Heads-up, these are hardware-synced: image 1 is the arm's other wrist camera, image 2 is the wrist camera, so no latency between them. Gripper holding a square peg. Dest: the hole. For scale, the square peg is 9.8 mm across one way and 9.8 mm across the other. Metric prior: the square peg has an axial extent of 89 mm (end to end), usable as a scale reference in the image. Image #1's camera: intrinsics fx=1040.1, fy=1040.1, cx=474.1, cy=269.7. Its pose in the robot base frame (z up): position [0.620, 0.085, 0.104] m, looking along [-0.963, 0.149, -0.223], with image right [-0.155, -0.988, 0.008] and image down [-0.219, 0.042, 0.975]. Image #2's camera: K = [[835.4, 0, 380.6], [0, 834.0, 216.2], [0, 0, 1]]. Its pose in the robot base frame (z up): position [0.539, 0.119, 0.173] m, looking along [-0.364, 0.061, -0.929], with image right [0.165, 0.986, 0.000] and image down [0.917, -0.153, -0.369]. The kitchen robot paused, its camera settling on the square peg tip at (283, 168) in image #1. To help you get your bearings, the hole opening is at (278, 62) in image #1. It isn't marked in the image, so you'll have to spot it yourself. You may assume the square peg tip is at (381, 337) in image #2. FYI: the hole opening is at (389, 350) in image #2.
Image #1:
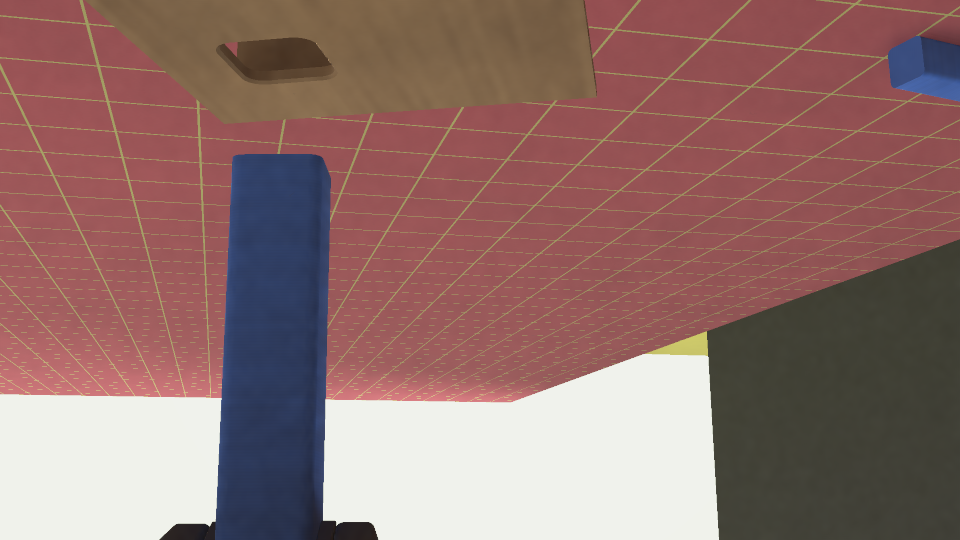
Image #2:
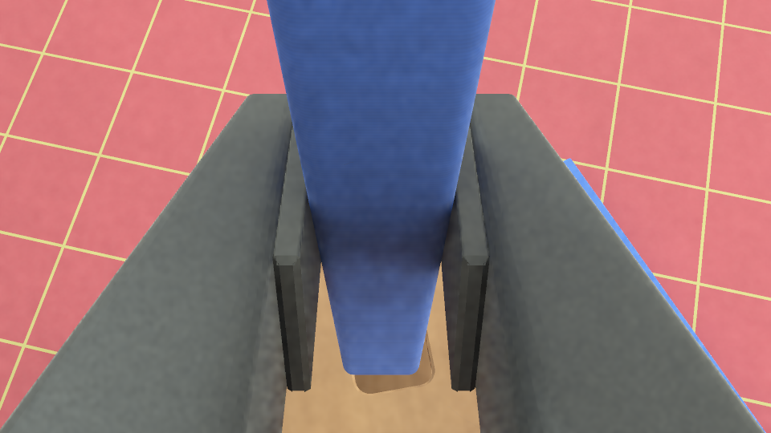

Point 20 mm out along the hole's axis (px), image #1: (272, 228)
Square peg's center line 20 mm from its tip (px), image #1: (277, 345)
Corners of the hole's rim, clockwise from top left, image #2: (345, 320), (419, 307), (435, 381), (357, 395)
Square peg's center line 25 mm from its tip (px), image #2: (381, 279)
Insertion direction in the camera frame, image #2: [0.00, 0.37, 0.93]
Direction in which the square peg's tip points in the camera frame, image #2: [0.00, 0.37, 0.93]
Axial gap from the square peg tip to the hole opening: 13.4 mm
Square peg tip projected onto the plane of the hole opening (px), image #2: (381, 358)
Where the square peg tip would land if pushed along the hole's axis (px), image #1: (287, 57)
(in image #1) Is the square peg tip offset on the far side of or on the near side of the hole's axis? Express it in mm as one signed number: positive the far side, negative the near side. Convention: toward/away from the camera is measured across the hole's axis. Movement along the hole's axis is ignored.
-1.4
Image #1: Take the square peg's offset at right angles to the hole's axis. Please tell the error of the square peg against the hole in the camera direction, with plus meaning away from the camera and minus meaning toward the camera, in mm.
-1.4 mm
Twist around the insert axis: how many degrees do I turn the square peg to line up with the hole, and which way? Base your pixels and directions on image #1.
10°, counterclockwise
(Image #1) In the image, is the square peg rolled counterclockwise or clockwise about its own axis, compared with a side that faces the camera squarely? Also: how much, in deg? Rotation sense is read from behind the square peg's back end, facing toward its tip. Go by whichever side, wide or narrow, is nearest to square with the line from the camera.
Counterclockwise, 10 degrees
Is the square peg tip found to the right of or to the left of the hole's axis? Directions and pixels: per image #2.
Left
